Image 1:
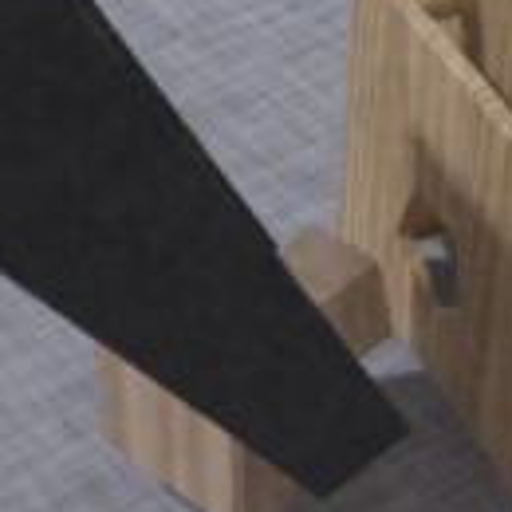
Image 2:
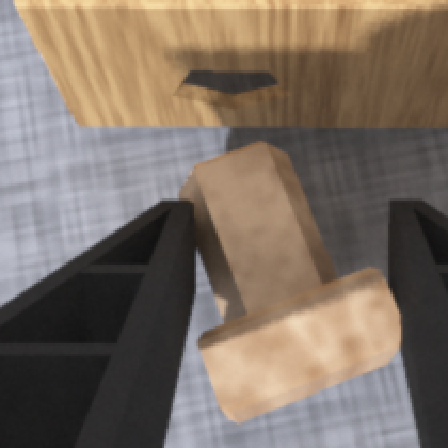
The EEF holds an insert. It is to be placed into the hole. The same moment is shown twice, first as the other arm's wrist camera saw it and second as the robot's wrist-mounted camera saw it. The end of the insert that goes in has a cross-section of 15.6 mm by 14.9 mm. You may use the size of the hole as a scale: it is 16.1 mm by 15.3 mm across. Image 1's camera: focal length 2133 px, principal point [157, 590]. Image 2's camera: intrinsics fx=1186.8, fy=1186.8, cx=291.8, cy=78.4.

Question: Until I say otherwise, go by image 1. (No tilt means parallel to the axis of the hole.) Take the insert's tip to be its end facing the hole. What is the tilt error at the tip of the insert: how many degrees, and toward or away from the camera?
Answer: 15° away from the camera

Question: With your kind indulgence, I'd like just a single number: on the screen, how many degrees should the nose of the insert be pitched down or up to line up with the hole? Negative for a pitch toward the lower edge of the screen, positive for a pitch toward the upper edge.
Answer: -16°

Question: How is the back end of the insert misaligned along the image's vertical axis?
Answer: Tilted down
